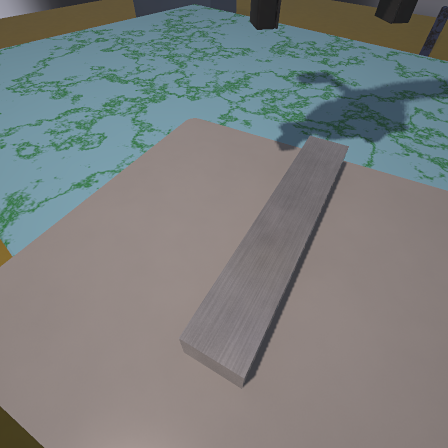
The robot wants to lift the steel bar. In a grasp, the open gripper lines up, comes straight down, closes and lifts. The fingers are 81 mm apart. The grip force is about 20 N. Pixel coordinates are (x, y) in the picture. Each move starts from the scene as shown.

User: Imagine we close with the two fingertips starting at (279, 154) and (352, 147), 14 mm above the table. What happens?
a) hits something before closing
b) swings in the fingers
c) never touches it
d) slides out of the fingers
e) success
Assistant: d

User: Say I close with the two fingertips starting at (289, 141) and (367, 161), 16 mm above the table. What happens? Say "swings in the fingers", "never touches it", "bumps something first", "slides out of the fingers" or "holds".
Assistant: swings in the fingers
